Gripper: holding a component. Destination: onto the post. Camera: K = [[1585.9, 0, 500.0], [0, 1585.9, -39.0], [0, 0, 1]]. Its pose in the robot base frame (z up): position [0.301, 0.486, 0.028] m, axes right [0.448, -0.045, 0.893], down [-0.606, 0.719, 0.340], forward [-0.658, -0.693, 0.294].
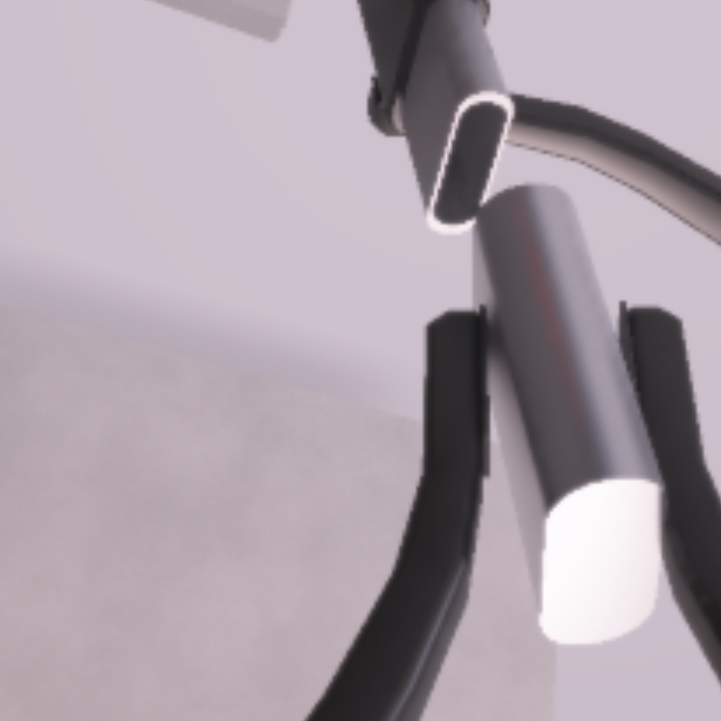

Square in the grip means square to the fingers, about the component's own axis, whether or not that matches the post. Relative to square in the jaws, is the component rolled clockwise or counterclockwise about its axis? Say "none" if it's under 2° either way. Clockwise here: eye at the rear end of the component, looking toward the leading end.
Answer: none
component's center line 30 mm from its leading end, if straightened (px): [607, 530]
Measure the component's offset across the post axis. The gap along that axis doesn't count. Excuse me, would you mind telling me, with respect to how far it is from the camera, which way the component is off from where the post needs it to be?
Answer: Too near the camera
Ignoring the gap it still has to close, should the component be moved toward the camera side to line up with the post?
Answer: No
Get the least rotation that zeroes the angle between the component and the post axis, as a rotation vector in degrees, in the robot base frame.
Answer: [0, 0, -3]
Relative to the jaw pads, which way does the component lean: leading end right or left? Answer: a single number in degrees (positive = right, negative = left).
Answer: -9.7
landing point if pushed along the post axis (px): [484, 150]
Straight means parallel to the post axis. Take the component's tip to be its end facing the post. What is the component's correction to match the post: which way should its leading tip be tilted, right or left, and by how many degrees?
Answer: Left, 2.2 degrees
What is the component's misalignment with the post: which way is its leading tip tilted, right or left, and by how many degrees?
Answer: Right, 2.2 degrees
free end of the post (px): [469, 165]
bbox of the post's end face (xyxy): [427, 93, 512, 232]
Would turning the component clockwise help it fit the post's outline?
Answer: Yes.
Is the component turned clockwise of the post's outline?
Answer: No.
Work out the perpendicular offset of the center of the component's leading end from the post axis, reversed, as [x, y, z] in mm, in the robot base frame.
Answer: [-2.1, 0.7, -0.7]
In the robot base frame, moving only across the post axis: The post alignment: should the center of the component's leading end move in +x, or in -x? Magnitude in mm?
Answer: -x, 2 mm
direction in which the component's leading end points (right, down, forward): [-0.19, -0.60, 0.78]
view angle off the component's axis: 49.7°
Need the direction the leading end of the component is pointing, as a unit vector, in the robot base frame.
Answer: [-0.23, -0.96, -0.15]
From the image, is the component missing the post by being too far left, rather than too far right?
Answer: No
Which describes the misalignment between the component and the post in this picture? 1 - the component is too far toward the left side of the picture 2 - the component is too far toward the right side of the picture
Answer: 2
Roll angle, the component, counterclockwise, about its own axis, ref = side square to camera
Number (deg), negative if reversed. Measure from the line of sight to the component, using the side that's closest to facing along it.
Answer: -11.4
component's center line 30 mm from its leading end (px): [596, 543]
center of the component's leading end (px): [522, 267]
